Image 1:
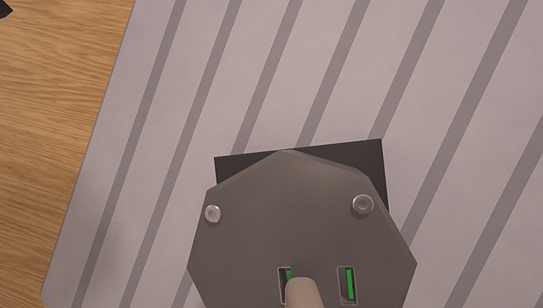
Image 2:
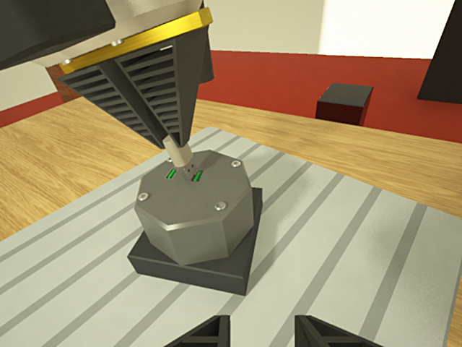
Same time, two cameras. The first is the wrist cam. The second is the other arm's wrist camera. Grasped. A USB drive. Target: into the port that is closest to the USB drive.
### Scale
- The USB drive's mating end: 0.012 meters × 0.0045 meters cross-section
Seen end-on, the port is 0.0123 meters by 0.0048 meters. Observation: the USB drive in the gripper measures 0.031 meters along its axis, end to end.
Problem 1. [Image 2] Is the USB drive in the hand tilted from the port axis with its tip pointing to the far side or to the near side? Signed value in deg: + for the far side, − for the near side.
-6
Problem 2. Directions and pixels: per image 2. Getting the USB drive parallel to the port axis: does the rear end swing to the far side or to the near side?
near side
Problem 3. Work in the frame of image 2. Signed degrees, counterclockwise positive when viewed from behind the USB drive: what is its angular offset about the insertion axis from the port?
-6
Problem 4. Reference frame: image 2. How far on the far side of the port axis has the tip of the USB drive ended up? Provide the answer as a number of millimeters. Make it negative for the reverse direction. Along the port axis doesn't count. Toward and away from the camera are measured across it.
0
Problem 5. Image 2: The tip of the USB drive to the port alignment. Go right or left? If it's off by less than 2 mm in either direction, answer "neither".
right
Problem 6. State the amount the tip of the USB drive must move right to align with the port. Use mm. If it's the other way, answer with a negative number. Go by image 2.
5
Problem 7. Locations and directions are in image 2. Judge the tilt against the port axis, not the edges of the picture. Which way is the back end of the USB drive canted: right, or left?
It's canted left.
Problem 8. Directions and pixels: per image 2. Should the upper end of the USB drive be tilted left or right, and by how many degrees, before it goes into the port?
Right, 10 degrees
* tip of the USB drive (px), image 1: [296, 281]
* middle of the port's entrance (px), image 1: [287, 285]
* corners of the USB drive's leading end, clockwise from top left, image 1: [290, 264], [303, 264], [303, 299], [290, 299]
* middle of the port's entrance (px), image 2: [198, 175]
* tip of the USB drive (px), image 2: [191, 174]
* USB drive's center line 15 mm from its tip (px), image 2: [182, 157]
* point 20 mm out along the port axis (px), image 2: [192, 151]
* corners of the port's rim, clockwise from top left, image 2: [198, 169], [204, 170], [198, 181], [191, 180]
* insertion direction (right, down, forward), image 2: [0.10, 0.79, 0.61]
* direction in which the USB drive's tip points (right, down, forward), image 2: [0.29, 0.78, 0.55]
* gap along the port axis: 2 mm
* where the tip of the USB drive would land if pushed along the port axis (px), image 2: [191, 177]
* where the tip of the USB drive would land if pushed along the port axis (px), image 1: [297, 278]
